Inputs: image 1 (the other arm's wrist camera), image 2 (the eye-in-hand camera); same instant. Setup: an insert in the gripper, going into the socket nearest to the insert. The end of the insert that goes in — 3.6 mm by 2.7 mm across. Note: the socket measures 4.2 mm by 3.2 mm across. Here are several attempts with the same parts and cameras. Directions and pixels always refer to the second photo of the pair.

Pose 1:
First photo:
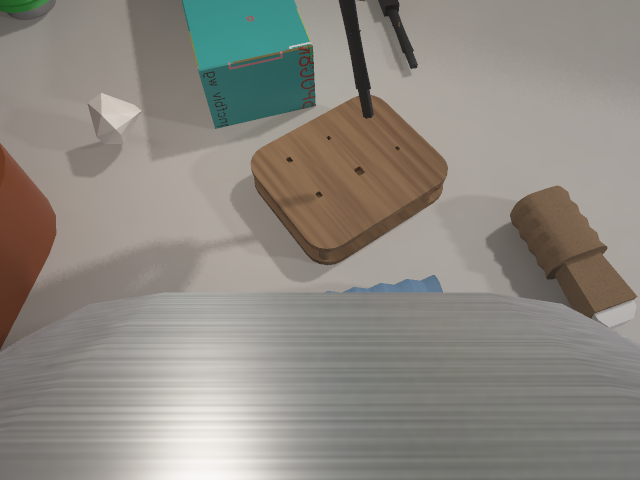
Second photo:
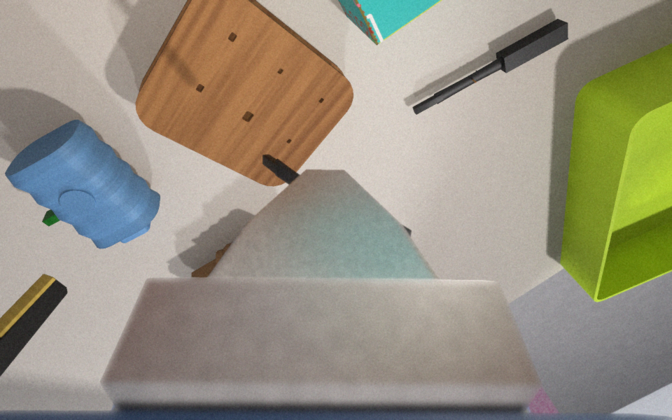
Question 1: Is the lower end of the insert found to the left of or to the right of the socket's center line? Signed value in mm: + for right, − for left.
3.2
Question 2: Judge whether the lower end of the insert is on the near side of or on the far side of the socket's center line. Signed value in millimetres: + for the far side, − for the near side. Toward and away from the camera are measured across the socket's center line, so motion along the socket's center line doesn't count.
2.0
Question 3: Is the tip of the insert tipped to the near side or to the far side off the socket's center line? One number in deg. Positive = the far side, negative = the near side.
15
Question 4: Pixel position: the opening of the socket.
[247, 116]
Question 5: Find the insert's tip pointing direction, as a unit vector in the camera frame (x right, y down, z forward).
[-0.46, -0.34, 0.82]

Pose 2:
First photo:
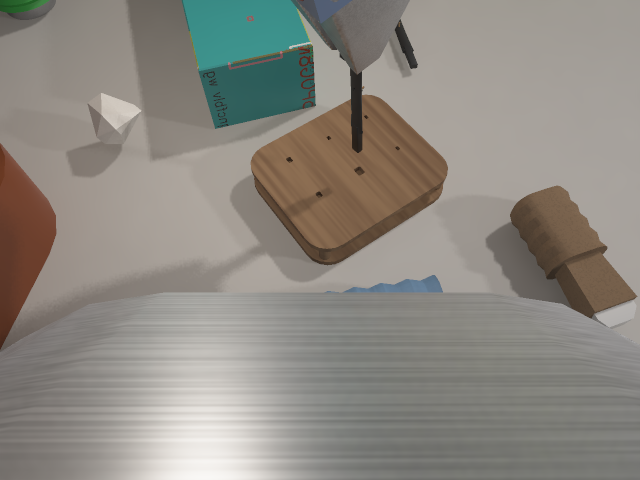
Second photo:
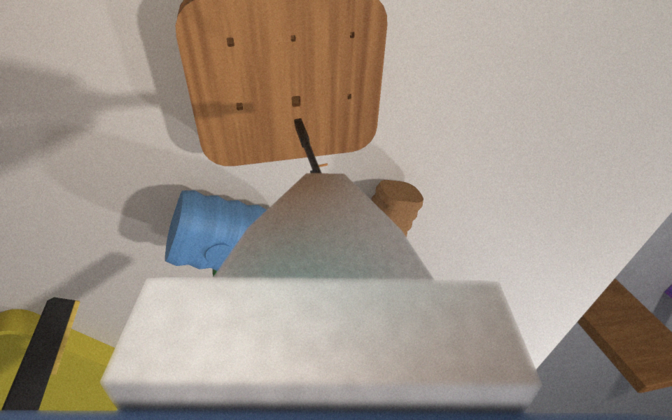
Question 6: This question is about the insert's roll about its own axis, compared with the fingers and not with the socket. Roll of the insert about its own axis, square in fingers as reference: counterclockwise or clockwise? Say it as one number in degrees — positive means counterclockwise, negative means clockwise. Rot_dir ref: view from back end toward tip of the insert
6
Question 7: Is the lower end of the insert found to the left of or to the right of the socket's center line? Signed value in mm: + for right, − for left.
-2.3
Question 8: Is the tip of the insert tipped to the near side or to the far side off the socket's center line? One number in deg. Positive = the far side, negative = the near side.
3
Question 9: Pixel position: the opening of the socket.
[296, 101]
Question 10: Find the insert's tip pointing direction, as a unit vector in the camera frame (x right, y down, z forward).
[-0.22, -0.58, 0.78]

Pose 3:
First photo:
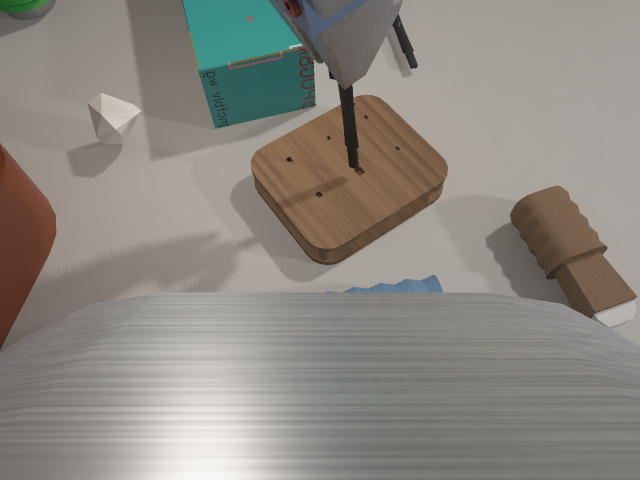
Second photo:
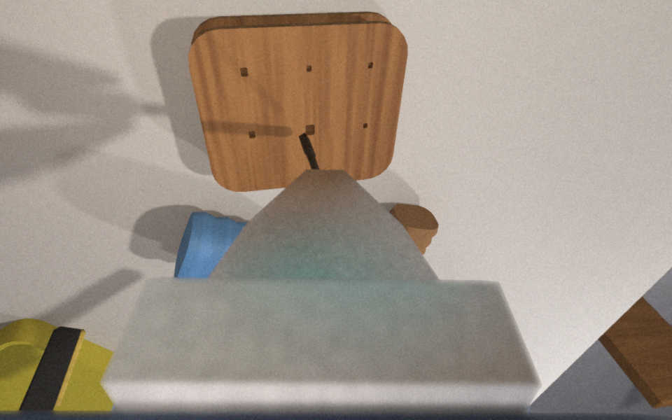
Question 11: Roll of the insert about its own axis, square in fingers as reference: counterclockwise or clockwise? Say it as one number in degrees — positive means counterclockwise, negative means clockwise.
31
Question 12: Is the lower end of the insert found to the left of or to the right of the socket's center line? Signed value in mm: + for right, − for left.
-2.8
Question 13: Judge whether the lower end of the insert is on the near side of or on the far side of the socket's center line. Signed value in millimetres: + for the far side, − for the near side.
-0.7
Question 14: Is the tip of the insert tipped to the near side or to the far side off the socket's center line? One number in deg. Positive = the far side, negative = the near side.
9
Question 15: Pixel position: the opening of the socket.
[310, 130]
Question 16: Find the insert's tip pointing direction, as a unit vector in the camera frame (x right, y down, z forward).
[-0.18, -0.51, 0.84]

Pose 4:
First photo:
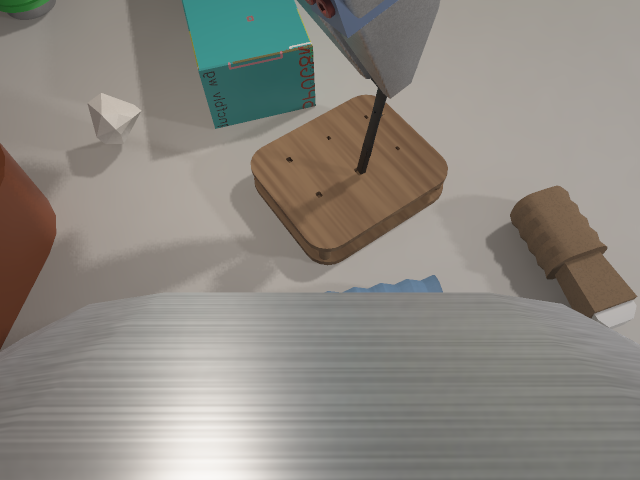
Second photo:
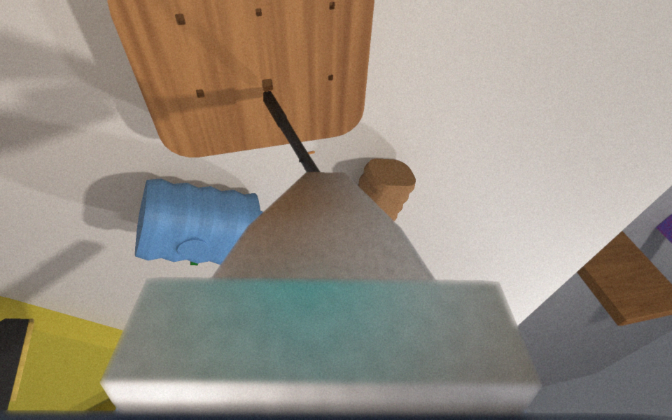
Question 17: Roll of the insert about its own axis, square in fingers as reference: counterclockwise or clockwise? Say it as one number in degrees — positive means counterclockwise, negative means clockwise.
-4
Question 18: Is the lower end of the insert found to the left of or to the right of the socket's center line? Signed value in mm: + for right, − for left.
-1.0
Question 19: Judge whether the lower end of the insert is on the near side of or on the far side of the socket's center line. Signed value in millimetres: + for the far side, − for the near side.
2.0
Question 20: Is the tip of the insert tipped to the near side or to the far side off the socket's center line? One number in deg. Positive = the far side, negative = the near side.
-2
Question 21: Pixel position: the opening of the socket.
[267, 85]
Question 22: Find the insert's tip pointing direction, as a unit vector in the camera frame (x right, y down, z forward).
[-0.41, -0.70, 0.58]
